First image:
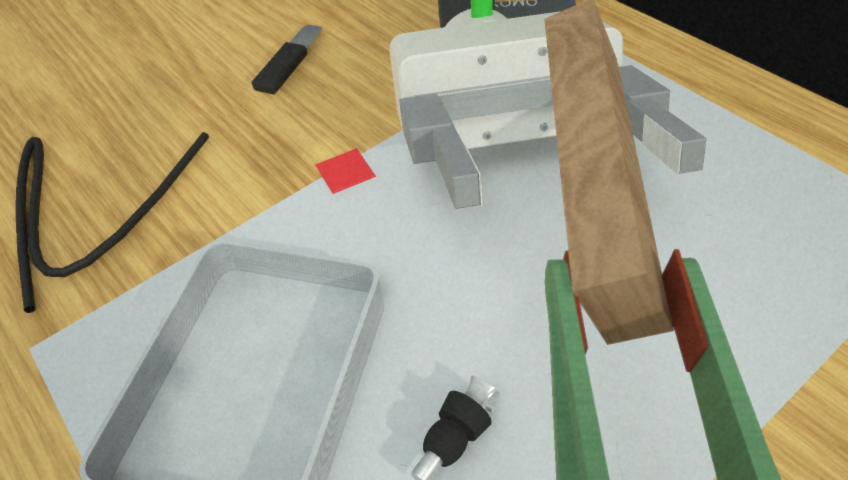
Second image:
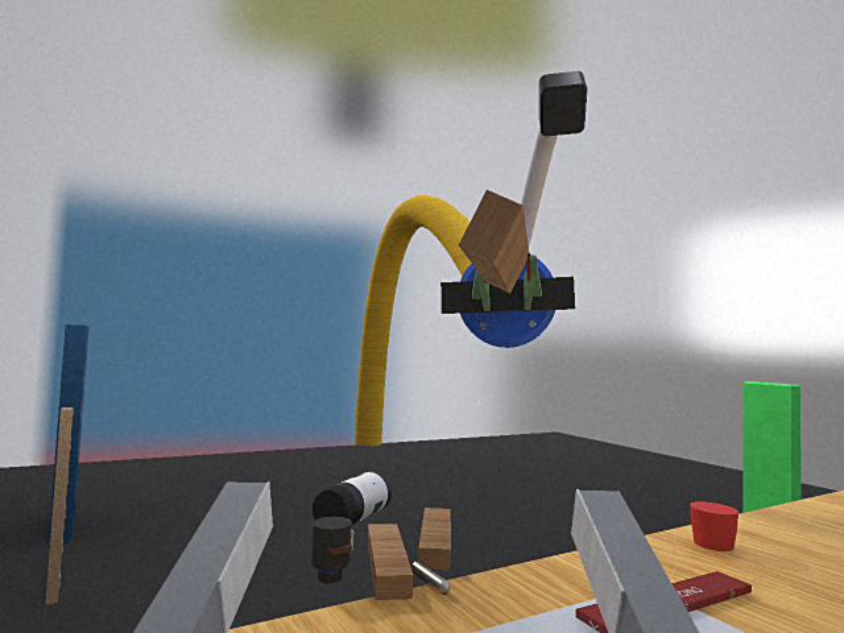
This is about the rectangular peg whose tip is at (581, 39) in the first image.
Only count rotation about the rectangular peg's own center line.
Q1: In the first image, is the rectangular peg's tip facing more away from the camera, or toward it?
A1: away
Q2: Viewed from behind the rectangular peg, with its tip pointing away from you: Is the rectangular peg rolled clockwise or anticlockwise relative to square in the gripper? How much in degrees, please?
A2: 29° anticlockwise
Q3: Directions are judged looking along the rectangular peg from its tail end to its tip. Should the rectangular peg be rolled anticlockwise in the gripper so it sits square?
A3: no
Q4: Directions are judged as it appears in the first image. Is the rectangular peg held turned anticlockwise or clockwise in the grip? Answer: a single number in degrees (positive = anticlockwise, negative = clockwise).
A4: 29
